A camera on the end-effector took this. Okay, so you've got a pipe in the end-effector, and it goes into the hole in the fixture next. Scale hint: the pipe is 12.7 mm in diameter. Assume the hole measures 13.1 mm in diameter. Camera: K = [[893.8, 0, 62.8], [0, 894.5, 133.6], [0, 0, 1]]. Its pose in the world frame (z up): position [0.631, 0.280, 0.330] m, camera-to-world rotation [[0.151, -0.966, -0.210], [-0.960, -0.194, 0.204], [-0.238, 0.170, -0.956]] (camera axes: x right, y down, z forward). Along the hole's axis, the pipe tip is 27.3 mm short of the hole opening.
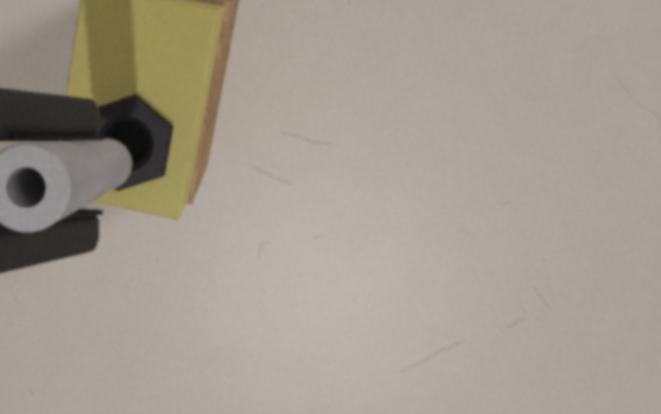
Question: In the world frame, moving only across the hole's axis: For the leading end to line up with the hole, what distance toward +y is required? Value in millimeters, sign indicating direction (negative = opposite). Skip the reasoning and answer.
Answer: 0.0
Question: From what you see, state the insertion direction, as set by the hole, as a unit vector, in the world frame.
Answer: [0.00, 0.00, -1.00]
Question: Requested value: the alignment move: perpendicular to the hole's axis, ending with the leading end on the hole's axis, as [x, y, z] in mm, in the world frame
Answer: [0.1, 0.0, 0.0]
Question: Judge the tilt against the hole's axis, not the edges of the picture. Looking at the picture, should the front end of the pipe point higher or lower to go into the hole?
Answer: higher
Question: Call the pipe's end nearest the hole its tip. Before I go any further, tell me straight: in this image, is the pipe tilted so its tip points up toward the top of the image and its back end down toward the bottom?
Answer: No
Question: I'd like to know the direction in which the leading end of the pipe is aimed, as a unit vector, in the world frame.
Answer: [-0.18, 0.05, -0.98]
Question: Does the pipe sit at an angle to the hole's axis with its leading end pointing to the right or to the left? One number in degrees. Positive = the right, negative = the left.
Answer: -4
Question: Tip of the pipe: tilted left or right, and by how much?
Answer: Left by 4°
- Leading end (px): (106, 164)
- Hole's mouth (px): (125, 144)
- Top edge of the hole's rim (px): (125, 121)
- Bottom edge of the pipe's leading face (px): (105, 189)
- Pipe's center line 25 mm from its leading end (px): (93, 167)
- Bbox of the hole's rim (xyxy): [102, 121, 148, 166]
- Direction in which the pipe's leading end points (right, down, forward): [0.16, 0.00, 0.99]
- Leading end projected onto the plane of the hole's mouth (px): (125, 144)
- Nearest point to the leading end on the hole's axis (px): (106, 163)
